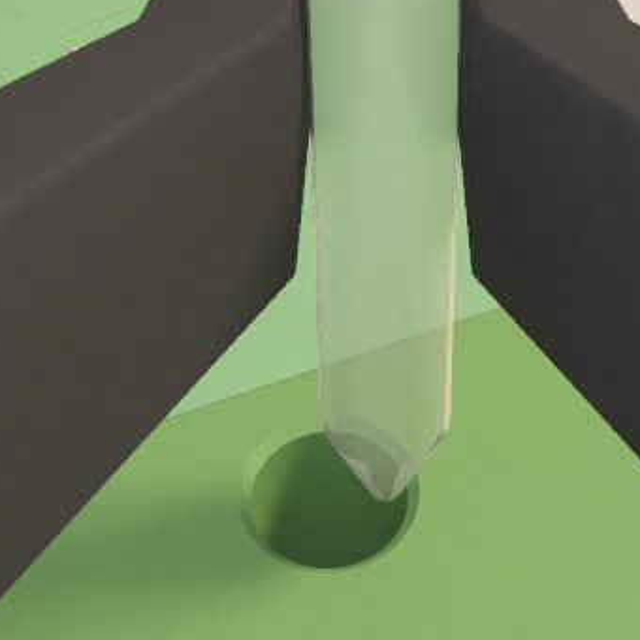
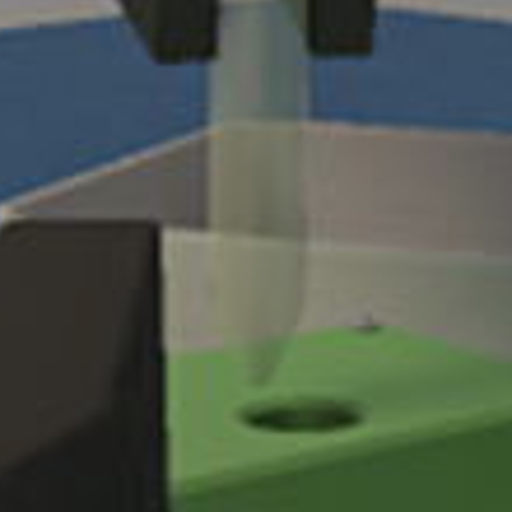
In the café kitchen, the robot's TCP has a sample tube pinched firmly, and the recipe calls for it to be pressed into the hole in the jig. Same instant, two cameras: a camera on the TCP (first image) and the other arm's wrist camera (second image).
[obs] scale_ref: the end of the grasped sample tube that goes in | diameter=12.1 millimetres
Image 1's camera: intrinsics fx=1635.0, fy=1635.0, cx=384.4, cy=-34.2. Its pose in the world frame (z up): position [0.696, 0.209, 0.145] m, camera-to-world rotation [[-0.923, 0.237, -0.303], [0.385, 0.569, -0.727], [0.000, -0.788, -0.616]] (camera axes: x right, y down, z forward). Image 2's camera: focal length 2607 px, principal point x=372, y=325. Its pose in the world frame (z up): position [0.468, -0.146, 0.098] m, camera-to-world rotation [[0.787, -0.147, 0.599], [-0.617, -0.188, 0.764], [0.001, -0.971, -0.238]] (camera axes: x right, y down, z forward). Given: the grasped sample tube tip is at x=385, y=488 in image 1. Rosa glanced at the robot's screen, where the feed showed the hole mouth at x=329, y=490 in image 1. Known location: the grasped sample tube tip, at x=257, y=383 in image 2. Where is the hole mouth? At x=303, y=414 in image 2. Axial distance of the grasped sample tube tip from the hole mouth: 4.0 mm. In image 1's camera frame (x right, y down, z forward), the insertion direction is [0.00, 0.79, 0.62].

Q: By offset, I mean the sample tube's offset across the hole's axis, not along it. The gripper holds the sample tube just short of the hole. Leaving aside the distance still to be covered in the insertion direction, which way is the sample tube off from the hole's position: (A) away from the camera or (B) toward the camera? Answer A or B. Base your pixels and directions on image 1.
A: B
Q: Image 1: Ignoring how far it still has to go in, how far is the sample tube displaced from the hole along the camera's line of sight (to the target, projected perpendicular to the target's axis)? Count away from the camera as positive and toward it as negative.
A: -2.6 mm
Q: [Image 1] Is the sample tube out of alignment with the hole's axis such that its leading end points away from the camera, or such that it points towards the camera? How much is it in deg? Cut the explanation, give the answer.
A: 4° towards
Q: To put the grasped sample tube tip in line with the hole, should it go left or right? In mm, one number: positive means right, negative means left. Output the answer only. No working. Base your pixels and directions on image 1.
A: -5.5
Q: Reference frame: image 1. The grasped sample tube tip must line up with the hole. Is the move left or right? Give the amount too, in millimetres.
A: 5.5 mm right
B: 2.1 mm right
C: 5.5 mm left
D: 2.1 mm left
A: C
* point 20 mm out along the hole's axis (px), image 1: x=324, y=361
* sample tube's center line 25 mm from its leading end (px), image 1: x=384, y=304
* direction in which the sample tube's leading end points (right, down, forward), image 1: [0.00, 0.82, 0.57]
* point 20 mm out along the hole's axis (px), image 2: x=302, y=265
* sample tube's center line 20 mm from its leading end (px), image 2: x=258, y=236
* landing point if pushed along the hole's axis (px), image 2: x=257, y=412
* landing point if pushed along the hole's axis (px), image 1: x=385, y=512
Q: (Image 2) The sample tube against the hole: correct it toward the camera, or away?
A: toward the camera
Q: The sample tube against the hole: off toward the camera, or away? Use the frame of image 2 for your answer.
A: away
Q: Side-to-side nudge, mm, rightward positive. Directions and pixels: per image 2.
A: 6.0 mm
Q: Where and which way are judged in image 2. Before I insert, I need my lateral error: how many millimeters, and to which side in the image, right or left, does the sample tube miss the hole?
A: 6.0 mm, left
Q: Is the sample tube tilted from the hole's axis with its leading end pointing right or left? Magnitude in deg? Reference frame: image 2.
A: 1° left
